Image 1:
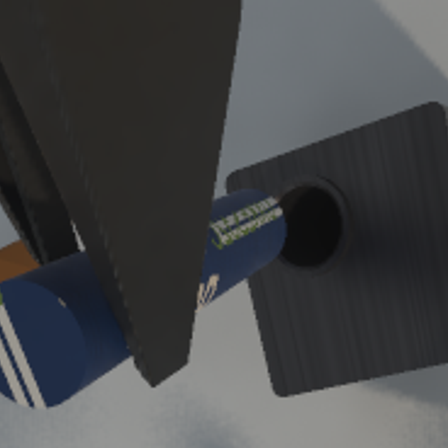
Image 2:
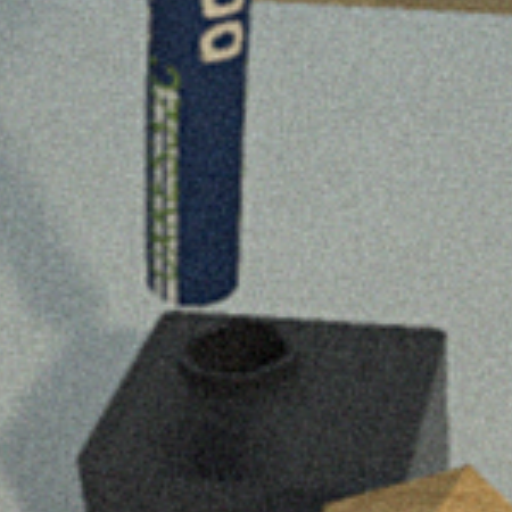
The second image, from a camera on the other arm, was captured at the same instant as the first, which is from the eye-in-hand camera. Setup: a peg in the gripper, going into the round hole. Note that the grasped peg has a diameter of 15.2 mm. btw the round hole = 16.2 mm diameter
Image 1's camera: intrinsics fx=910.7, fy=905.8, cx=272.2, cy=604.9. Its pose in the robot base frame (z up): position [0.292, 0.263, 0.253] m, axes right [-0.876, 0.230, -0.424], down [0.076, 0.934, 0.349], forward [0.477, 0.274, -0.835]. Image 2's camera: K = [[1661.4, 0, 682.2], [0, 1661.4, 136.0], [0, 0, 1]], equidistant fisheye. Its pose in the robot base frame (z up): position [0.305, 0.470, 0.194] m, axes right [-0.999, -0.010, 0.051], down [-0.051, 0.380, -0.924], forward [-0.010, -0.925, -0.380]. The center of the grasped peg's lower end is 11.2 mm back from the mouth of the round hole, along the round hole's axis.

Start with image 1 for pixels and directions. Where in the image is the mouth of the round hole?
(304, 227)
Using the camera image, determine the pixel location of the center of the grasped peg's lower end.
(250, 228)
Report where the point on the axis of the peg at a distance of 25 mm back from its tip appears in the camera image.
(212, 248)
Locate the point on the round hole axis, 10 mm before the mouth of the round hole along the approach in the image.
(284, 227)
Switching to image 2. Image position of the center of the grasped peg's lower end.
(192, 277)
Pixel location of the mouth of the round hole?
(237, 345)
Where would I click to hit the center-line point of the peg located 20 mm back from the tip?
(194, 175)
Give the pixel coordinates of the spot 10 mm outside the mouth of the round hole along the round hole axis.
(233, 291)
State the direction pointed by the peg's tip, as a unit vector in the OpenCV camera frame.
[-0.18, 0.83, 0.53]
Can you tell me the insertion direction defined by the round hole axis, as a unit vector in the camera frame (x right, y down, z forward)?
[-0.05, 0.92, 0.38]
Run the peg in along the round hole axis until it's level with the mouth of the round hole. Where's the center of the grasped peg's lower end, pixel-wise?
(198, 338)
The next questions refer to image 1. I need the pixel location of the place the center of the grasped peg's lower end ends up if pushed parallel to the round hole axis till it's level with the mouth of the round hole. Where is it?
(273, 228)
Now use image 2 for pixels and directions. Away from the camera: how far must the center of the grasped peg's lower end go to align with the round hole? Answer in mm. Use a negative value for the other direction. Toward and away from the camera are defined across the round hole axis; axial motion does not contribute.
-4
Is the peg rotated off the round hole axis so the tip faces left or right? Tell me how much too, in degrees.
4.3° left
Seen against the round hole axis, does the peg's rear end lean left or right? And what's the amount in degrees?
4.3° right
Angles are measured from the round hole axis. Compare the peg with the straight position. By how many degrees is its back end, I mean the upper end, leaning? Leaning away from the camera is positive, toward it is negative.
-11.9°
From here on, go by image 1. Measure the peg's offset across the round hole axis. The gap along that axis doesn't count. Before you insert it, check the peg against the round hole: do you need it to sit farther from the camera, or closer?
Closer
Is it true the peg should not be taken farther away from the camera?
Yes
